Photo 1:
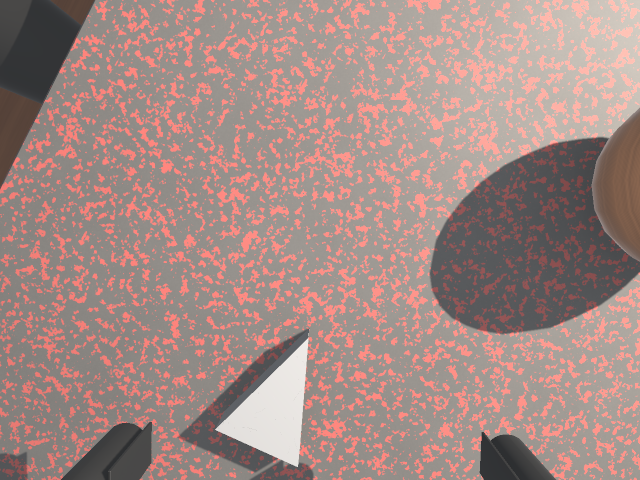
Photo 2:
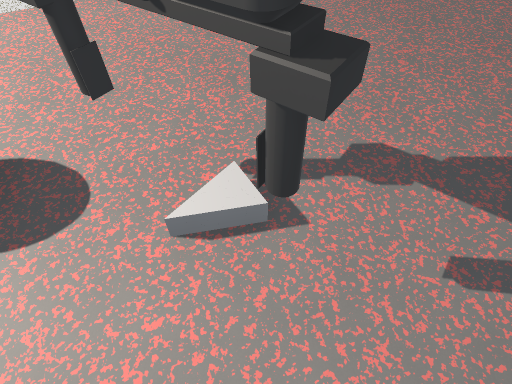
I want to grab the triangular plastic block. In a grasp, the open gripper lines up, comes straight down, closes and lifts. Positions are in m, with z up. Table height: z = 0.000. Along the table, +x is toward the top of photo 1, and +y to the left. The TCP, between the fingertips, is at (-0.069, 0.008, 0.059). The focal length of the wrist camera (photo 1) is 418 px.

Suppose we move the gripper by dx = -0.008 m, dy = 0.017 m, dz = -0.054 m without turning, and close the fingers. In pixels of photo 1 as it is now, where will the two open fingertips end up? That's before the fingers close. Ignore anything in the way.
(162, 395) and (398, 402)

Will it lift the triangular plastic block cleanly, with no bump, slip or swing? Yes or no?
Yes

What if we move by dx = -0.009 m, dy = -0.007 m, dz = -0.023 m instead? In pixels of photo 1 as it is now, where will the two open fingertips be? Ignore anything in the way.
(194, 432) and (475, 441)

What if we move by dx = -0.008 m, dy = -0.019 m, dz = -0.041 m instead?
(234, 409) and (487, 417)

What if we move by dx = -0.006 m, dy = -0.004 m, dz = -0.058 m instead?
(210, 387) and (441, 394)
